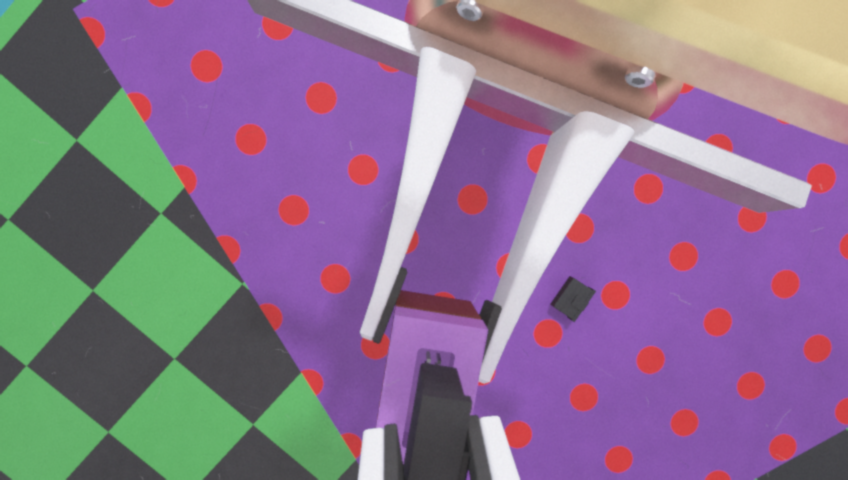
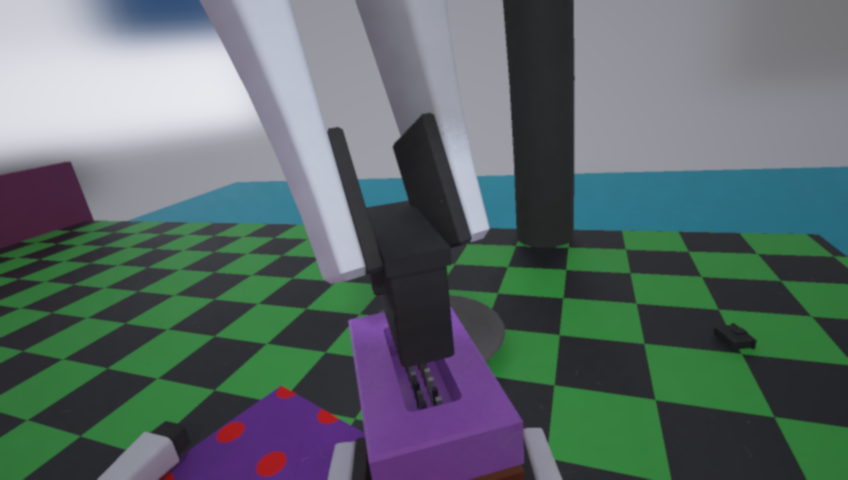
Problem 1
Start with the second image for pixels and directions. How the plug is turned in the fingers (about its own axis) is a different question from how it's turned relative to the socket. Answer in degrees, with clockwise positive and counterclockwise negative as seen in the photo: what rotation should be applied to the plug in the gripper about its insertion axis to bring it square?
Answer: -15°
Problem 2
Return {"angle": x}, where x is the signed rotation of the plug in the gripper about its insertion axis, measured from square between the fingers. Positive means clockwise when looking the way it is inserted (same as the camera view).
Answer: {"angle": 15}
